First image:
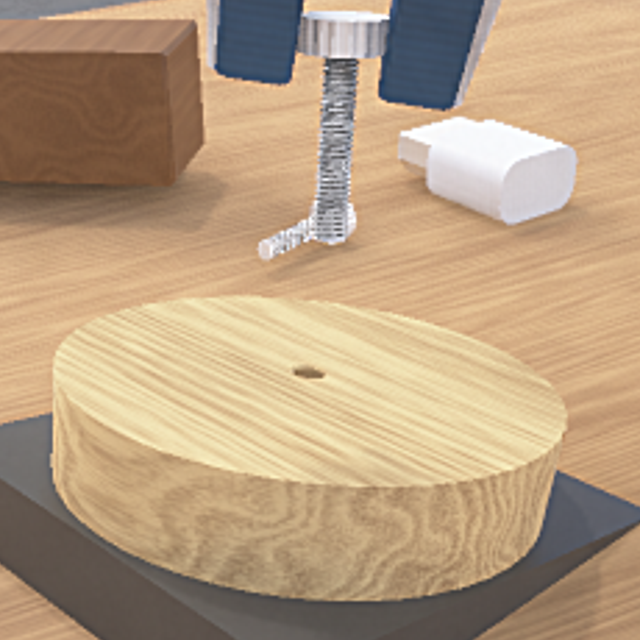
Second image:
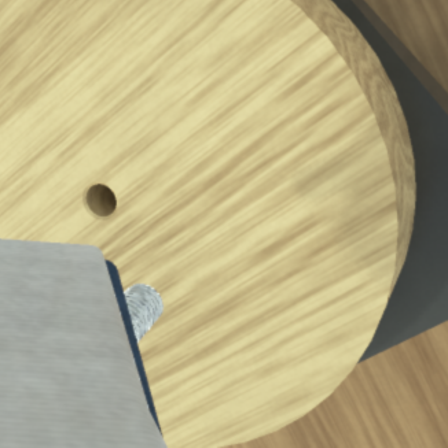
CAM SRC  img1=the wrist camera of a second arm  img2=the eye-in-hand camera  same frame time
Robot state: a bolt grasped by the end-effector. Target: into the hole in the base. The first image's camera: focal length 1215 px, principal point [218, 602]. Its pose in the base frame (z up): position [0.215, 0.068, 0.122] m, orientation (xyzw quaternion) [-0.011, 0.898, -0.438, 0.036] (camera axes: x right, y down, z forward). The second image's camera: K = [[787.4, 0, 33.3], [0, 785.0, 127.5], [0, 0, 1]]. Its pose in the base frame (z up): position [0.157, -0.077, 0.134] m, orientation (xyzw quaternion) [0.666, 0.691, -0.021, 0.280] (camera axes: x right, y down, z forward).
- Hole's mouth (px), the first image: [309, 371]
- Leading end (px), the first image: [329, 239]
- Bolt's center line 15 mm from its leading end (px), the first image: [336, 127]
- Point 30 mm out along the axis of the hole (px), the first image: [333, 187]
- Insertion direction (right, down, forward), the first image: [-0.08, 0.85, 0.51]
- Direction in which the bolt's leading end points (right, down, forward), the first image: [-0.02, 0.85, 0.53]
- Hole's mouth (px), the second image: [99, 201]
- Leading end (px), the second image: [144, 301]
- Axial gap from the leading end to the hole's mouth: 27.1 mm
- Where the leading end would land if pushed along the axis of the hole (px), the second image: [219, 232]
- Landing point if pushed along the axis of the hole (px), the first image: [306, 416]
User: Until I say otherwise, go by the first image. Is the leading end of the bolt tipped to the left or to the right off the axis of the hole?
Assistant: Right
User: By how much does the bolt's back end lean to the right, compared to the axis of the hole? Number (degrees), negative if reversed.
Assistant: -4
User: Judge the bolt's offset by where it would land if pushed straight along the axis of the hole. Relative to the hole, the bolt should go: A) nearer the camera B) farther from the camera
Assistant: B
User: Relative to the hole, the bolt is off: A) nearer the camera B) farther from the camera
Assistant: A
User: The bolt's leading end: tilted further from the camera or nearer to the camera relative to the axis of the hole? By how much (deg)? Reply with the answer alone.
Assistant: 1 degree further
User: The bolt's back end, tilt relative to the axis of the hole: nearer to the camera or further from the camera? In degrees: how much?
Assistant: 1 degree nearer
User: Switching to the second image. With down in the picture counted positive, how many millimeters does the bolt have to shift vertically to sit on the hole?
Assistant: -1.2 mm
